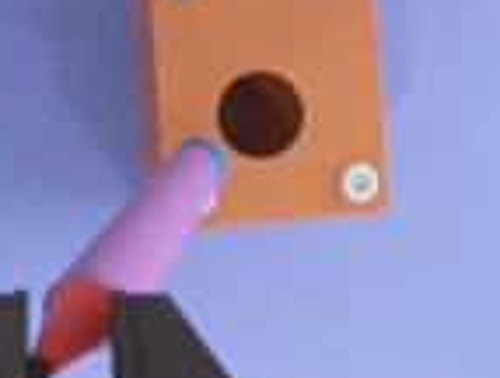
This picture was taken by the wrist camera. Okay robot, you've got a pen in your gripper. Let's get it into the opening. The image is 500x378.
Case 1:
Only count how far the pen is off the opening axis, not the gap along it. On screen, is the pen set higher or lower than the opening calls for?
lower
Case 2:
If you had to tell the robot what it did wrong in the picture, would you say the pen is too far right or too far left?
I'd say it's too far left.
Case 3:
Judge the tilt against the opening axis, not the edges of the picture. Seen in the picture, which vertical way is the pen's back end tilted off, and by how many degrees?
Down, 11.3°
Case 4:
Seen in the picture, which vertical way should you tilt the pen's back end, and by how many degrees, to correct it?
Up, 11.3°
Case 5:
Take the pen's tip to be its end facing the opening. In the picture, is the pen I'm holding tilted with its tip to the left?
No
